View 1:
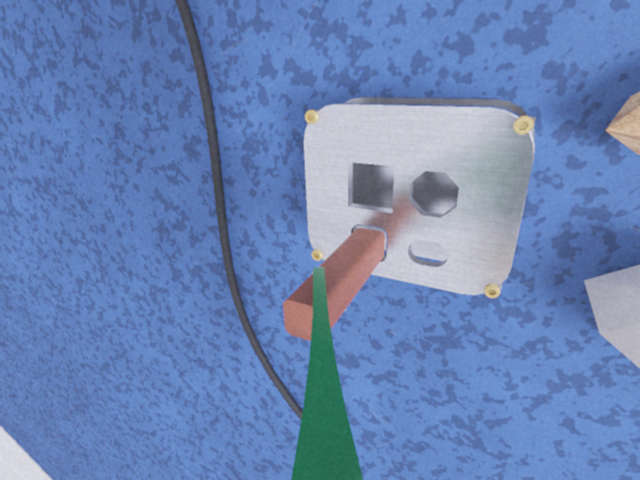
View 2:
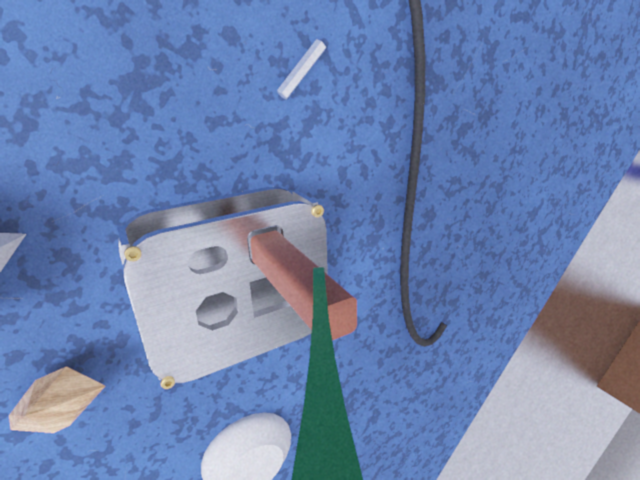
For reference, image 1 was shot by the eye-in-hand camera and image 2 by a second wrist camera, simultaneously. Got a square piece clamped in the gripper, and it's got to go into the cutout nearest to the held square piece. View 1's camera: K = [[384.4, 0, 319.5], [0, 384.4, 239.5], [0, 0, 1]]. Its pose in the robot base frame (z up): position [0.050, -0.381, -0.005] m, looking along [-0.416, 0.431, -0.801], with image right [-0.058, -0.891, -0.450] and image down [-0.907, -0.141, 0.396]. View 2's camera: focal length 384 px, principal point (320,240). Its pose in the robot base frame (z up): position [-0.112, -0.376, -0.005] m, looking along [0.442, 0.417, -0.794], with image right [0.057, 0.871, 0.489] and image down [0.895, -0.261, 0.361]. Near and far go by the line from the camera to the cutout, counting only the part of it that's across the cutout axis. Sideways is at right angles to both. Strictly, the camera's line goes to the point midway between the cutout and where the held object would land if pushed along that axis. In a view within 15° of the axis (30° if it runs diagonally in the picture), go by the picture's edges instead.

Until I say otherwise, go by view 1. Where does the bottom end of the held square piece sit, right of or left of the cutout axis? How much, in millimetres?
0 mm
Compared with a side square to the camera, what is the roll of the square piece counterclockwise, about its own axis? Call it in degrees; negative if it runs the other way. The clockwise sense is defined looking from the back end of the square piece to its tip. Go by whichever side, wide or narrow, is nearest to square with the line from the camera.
+34
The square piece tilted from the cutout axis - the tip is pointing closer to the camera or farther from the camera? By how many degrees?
0 degrees
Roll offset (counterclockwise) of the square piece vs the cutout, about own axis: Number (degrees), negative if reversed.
0
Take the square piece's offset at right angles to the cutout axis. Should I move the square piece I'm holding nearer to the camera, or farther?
I should move it farther.
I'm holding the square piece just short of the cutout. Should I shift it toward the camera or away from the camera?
I should shift it away from the camera.
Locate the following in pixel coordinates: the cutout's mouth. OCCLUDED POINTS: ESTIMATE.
(368,243)
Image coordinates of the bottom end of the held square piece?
(369,243)
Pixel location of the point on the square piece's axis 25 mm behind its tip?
(349,267)
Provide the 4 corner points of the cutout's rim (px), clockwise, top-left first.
(352,224), (386,230), (384,261), (352,255)
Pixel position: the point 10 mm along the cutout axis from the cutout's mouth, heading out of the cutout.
(361,252)
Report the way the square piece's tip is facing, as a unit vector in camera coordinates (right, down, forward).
[0.45, -0.40, 0.80]
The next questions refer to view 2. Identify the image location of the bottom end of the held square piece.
(266,247)
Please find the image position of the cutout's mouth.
(266,245)
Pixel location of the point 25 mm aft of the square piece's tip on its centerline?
(288,269)
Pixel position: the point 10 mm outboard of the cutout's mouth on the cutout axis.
(274,253)
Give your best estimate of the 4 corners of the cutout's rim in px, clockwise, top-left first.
(248,233), (281,225), (283,256), (252,264)
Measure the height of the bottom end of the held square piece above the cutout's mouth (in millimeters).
1
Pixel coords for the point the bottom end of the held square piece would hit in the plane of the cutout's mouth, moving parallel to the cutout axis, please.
(265,246)
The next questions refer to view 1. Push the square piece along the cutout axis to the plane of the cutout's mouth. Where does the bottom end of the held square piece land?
(370,242)
